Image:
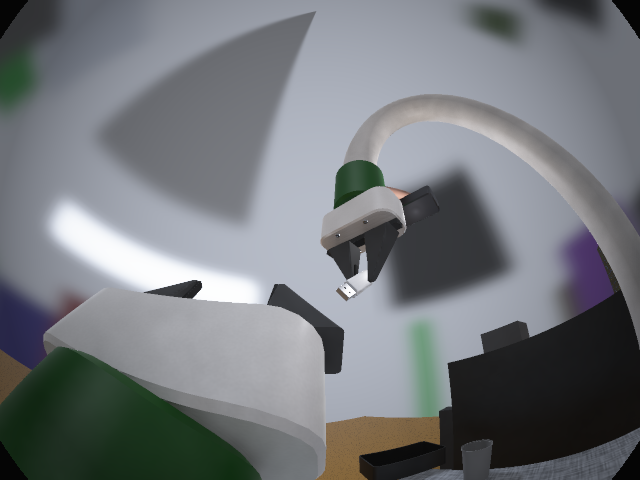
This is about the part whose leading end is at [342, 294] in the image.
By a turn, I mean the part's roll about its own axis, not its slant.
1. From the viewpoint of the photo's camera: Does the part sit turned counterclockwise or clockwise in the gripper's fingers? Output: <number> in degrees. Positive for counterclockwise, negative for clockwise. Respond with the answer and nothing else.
28.5
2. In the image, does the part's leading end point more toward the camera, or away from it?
toward
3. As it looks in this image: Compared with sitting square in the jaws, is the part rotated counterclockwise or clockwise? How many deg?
28.5° counterclockwise
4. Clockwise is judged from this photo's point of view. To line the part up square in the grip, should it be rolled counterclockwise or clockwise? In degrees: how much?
28.5° clockwise
